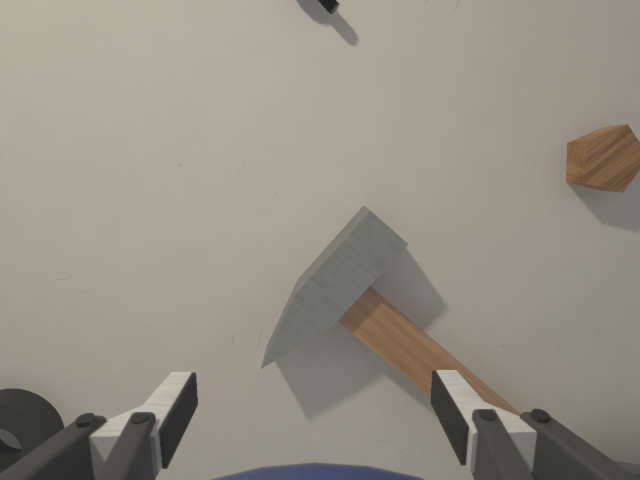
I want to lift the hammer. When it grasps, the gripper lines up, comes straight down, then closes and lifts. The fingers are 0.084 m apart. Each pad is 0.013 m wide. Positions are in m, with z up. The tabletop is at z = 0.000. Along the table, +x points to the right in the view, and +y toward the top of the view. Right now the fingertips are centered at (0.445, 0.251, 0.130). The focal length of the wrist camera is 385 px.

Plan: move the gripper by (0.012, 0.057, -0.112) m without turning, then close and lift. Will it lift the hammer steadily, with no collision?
No.
